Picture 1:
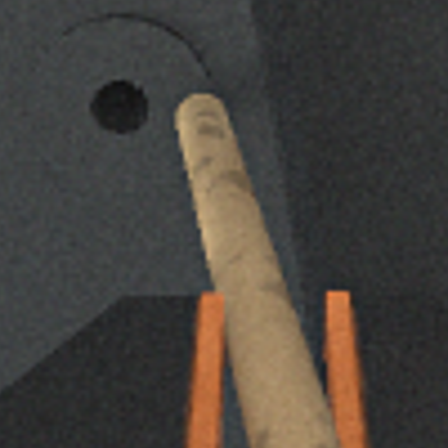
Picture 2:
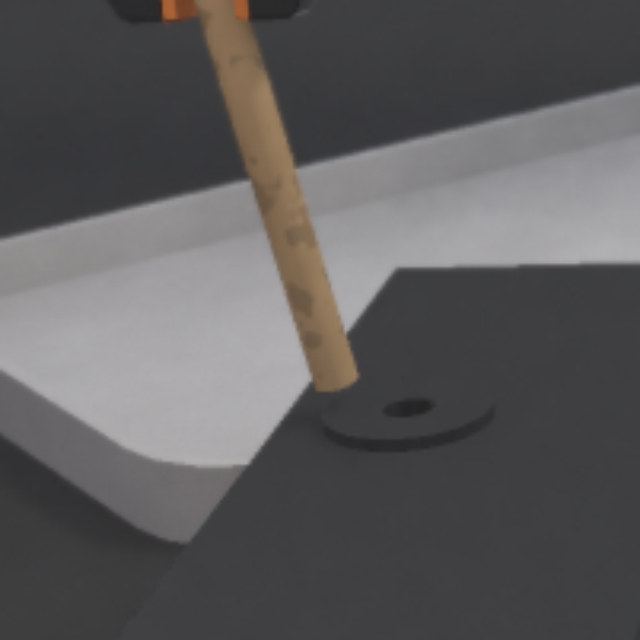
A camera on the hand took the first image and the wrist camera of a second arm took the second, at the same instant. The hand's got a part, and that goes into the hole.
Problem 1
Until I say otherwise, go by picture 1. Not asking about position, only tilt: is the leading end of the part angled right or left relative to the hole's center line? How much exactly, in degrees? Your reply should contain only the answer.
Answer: Left, 7°
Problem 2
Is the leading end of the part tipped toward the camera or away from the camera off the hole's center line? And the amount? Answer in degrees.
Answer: Away, 7°
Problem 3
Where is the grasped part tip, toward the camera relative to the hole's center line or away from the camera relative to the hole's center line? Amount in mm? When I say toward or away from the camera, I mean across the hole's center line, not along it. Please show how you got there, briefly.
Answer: Picture 1: leading end at [201, 117], hole at [120, 108]
Picture 2: leading end at [336, 382], hole at [408, 406]
Let g be the gap along the axis, d the offset away from picture 1's camera, and s the offset to the right in picture 1
s ≈ 7.4 mm
In picture 1 it looks -1.2 mm out along the axis: 0.4 g + 0.92 d - 0.07 s = -1.2
In picture 2 it looks 3.3 mm out along the axis: 0.94 g + 0.28 d + 0.22 s = 3.3
Solving: g = 2.3 mm, d = -1.7 mm
Answer: Toward, 1.7 mm
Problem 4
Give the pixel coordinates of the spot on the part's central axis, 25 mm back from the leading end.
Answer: [232, 225]
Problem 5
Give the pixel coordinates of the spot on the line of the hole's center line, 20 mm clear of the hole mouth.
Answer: [89, 207]
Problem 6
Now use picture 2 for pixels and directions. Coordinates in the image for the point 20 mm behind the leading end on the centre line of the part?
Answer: [280, 201]
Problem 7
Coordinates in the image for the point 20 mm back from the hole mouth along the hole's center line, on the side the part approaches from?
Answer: [388, 217]
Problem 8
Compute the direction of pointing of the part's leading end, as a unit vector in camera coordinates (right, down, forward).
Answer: [0.24, 0.92, 0.30]
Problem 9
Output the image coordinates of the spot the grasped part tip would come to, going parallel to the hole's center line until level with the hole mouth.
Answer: [339, 403]
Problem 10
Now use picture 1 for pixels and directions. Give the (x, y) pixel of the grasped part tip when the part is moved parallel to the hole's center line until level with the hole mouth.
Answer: [202, 107]
